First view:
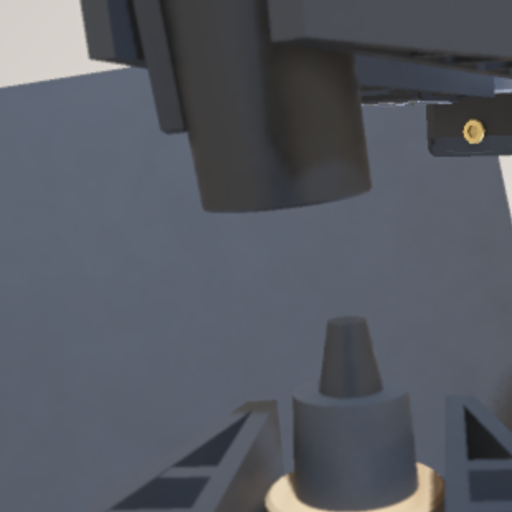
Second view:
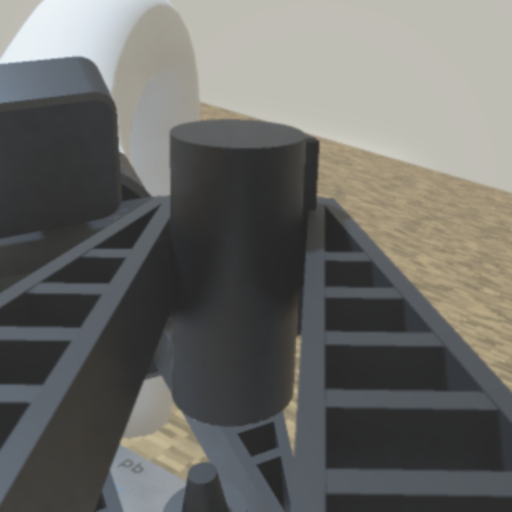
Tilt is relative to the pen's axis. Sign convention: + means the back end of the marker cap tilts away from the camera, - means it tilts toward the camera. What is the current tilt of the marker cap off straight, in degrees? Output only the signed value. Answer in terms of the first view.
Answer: -3
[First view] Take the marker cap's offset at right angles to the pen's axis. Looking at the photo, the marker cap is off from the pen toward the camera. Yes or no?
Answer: No
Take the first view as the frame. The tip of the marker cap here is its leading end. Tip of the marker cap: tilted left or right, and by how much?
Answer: Right by 5°
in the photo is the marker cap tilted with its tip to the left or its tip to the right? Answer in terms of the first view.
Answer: right
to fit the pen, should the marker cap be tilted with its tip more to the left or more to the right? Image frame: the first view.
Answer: left
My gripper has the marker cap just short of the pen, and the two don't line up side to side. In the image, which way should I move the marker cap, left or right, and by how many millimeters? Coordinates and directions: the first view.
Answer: Right, 6 mm
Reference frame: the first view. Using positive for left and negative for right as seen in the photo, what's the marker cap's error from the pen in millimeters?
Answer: +6 mm
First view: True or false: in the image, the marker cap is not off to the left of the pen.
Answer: False
